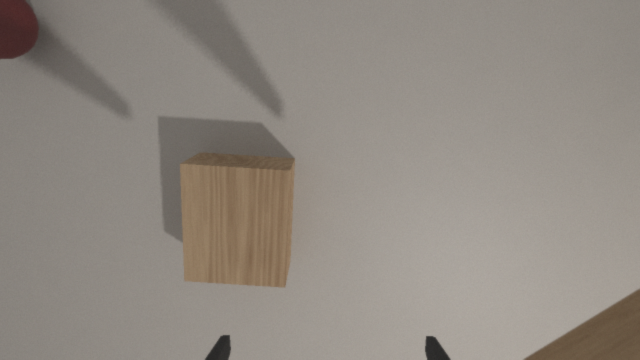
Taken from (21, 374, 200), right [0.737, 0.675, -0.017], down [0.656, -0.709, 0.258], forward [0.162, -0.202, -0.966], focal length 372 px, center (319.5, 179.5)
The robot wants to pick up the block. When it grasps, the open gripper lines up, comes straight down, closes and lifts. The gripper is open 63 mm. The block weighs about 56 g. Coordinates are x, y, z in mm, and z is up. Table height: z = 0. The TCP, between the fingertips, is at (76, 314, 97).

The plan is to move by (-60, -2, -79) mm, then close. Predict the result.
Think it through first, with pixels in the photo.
Open fingertips: (174, 167) and (299, 167)
Their height above the table: 17 mm
Way in: clear.
The fingers overlap it by 12 mm from their tips.
Width at the pads: 51 mm
Once gripped, the pads press on it head-on.
Weight: about 56 g
Center of mass: (241, 217), 29 mm horizontally from the middle of where it's gripped
The pads can hold that.
Answer: It's held firmly, and lifts cleanly.

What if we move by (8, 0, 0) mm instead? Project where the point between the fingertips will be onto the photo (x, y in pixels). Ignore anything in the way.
(346, 356)

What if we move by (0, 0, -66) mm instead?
(327, 251)
